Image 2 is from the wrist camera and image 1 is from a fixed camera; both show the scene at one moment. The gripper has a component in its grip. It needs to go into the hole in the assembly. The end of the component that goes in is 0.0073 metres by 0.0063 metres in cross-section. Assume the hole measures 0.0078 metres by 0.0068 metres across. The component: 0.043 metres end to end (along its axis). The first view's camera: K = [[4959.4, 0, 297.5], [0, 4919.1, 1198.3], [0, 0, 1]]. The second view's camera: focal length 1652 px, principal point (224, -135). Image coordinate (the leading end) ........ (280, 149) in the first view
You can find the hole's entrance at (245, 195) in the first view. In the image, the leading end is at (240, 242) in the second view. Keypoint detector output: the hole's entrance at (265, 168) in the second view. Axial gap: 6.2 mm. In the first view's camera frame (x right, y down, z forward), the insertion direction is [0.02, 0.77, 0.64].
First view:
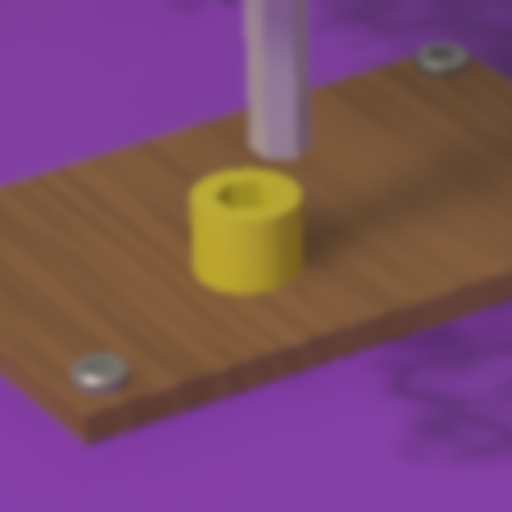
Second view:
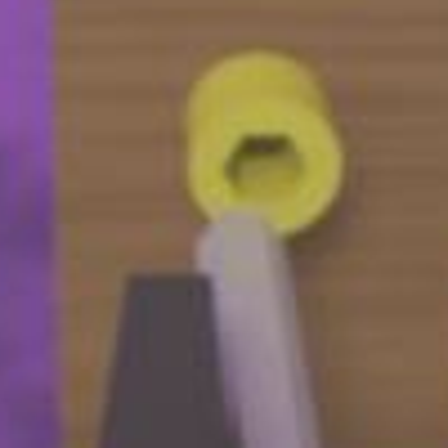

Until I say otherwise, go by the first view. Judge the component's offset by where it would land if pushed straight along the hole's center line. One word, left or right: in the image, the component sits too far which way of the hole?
right
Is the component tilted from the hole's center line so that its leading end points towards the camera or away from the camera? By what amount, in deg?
0°
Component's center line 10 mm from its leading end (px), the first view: (278, 73)
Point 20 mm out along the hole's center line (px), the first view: (240, 44)
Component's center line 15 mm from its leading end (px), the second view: (252, 342)
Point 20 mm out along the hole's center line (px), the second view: (286, 291)
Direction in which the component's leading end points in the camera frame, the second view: [-0.05, -0.29, 0.96]
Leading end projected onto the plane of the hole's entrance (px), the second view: (235, 206)
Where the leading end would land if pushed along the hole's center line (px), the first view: (282, 195)
